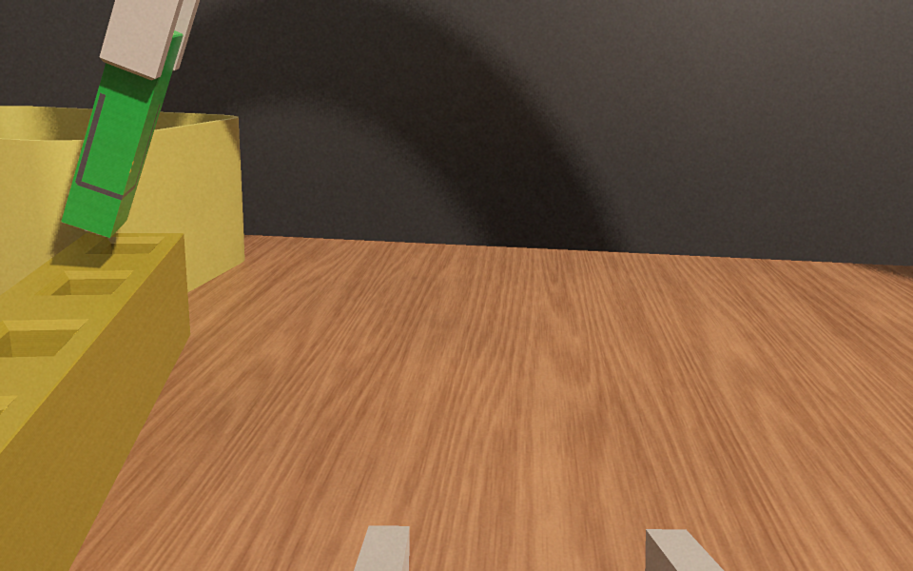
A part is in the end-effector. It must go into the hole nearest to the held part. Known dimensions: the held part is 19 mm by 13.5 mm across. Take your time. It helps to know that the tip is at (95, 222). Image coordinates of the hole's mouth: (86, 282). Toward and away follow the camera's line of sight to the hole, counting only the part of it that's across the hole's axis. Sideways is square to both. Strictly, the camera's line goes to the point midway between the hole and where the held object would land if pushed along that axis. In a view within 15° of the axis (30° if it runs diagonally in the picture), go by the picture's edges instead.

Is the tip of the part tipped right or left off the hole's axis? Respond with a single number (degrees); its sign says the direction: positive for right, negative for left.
-19

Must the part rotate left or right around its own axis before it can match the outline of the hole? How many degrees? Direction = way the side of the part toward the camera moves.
0°

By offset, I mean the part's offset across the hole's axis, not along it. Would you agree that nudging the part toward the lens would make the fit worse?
No

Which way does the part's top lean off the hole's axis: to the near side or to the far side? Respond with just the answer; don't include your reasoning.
Near side
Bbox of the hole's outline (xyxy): [43, 272, 125, 293]
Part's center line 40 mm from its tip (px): (133, 93)
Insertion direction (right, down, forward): [-0.03, 0.96, 0.27]
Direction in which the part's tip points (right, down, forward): [-0.38, 0.89, 0.26]

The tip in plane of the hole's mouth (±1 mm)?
No
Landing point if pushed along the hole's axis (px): (99, 270)
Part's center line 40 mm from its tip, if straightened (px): (81, 81)
